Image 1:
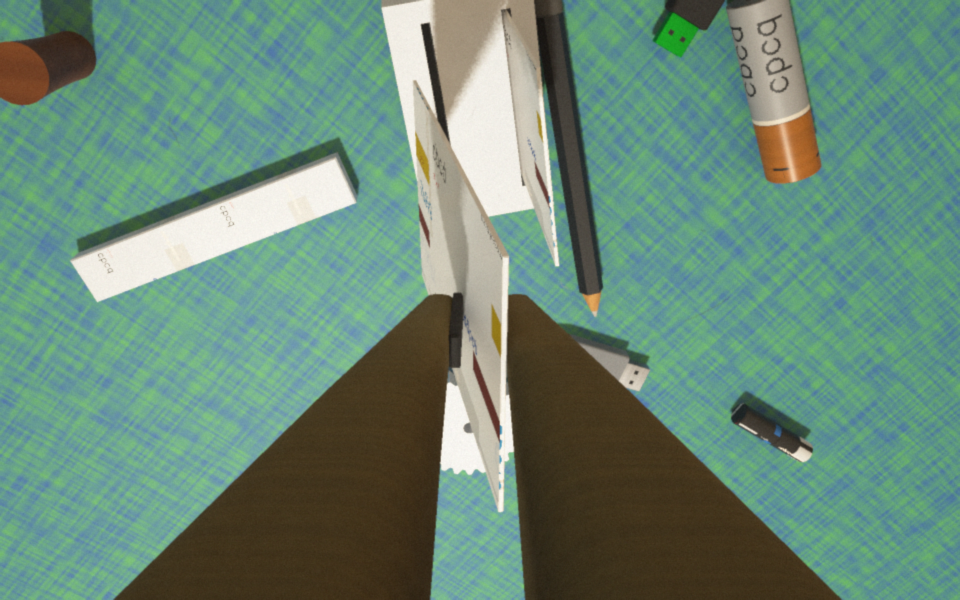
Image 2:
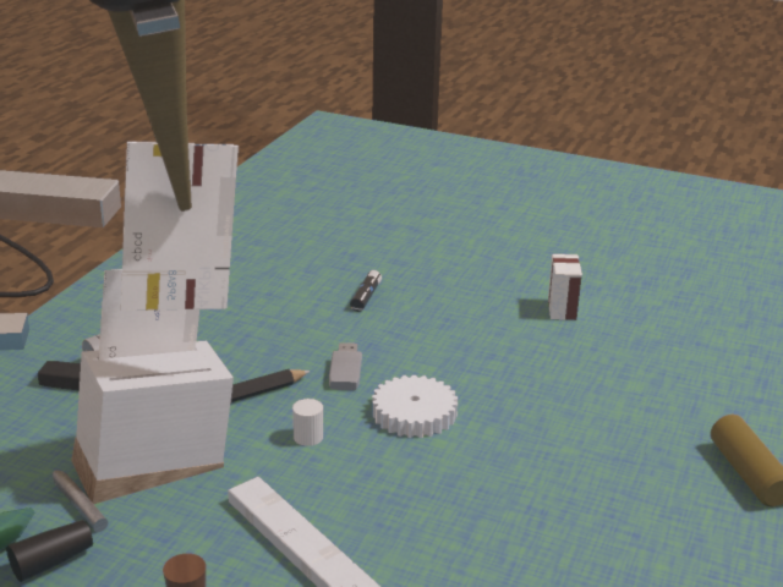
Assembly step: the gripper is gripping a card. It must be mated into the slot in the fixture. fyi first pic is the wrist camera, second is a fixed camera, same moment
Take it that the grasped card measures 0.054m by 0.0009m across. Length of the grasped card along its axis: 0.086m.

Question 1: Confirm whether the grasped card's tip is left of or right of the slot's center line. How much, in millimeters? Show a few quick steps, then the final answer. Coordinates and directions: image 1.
Tip at (419, 184), slot at (441, 116)
Gap along the axis ≈ 43.0 mm
Pushed straight in, it lands at (412, 123)
Its miss has a component of 29.5 px left
Scale that way ≈ 3.31 px/mm
Offset = 29.5 / 3.31 = 8.9 mm
Answer: 8.9 mm left
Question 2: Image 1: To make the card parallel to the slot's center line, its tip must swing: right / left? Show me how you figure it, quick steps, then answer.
Tip at (419, 184)
50 mm back along its center line: (458, 285)
If it were straight, that would be at (430, 291)
The difference has a component of 28.6 px right
At about 4.95 px/mm, that's 28.6 / 4.95 = 5.8 mm
Its rear end leans asin(5.8 / 50) = 7° that way, so its tip points left
Answer: right
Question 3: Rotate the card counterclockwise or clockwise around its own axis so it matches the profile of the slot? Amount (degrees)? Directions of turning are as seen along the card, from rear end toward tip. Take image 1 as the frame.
8 degrees counterclockwise
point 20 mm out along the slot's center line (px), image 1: (446, 142)
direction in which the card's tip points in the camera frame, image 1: [-0.22, -0.53, 0.82]
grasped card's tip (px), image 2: (174, 309)
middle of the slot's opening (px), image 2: (161, 374)
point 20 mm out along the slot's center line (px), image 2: (164, 341)
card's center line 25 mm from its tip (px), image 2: (177, 262)
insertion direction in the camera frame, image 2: [-0.16, 0.90, 0.41]
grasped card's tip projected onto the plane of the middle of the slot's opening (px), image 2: (167, 382)
